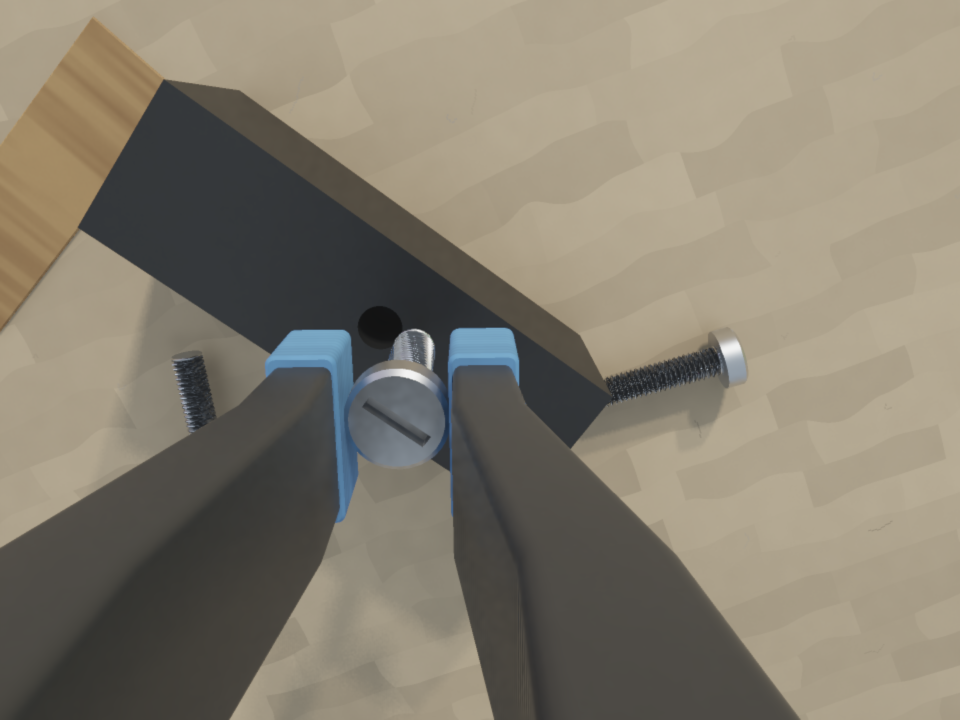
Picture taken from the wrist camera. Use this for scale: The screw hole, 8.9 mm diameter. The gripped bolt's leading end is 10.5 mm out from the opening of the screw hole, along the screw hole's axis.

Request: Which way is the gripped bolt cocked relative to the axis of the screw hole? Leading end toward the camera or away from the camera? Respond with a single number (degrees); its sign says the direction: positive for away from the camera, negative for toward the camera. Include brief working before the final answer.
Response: If it were straight, the gripped bolt would be seen about 16° from end-on
It's seen about 16° from end-on
Its rear end leans 16 - 16 = 0°
=> 0
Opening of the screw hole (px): [380, 327]
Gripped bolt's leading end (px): [414, 348]
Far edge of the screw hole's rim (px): [373, 348]
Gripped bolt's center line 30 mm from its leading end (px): [401, 403]
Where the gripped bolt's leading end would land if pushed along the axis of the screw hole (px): [417, 334]
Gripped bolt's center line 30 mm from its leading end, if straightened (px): [401, 403]
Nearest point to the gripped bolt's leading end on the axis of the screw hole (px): [374, 341]
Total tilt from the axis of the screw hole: 0°
